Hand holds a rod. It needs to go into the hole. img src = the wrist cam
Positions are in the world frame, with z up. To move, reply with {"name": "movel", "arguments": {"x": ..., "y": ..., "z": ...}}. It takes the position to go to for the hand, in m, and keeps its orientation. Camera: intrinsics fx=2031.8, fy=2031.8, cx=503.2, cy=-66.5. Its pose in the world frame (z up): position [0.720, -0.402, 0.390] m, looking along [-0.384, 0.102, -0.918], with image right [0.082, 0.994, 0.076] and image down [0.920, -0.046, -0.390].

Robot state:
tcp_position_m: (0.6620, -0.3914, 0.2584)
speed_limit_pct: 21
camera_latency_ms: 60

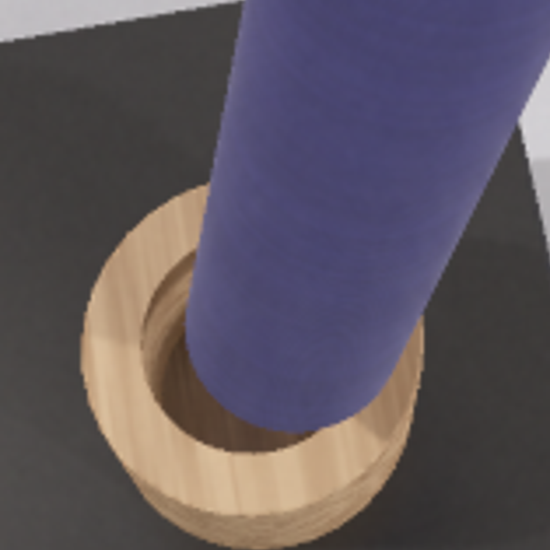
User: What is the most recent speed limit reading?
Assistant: 21%

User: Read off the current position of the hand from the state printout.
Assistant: (0.6620, -0.3914, 0.2584)

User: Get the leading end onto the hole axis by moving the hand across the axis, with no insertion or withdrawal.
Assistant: {"name": "movel", "arguments": {"x": 0.6599, "y": -0.3964, "z": 0.2584}}

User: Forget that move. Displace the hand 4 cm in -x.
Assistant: {"name": "movel", "arguments": {"x": 0.6220, "y": -0.3914, "z": 0.2584}}
